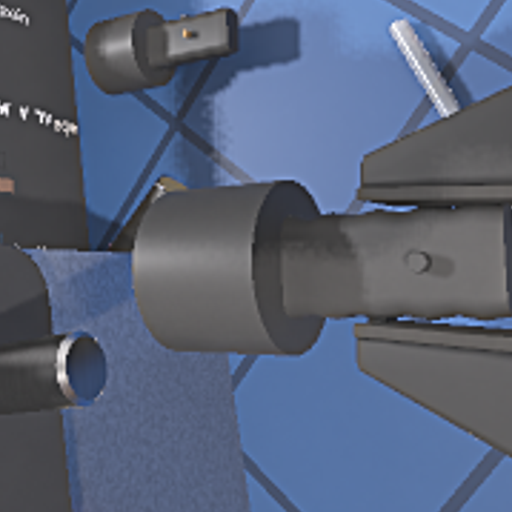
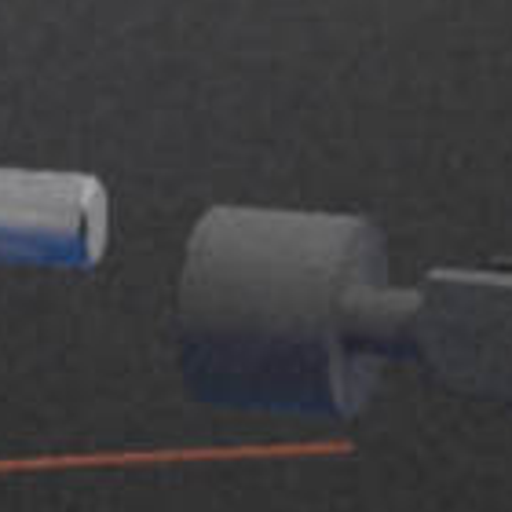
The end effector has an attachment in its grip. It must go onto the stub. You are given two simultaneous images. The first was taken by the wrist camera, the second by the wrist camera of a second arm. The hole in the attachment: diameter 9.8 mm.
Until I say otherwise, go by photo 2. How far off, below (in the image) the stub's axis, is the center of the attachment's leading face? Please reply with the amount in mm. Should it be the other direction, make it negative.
+7.8
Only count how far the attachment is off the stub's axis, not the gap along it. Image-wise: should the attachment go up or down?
Up
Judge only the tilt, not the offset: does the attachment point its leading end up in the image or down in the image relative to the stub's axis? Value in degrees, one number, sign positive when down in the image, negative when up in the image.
-1
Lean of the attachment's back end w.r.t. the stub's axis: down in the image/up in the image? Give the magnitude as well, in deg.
1° down
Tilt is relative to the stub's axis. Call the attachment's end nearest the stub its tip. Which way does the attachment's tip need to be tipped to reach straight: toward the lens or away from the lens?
Toward the lens, by 8°.
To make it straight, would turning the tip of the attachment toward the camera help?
Yes
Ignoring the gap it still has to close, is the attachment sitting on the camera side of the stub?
No
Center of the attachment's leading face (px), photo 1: [179, 270]
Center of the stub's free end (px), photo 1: [86, 367]
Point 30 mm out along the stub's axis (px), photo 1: [295, 338]
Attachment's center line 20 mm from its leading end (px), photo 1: [318, 266]
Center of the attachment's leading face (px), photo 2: [210, 305]
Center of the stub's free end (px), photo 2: [97, 222]
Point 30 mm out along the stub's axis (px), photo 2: [379, 242]
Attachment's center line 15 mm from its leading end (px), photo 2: [341, 316]
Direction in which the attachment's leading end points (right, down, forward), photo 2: [-0.95, -0.13, 0.29]
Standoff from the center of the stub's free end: 10.2 mm
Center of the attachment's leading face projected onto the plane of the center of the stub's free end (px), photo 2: [118, 298]
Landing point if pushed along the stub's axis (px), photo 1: [120, 282]
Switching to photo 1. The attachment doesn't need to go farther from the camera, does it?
No, it doesn't.
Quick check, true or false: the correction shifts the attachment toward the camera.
True
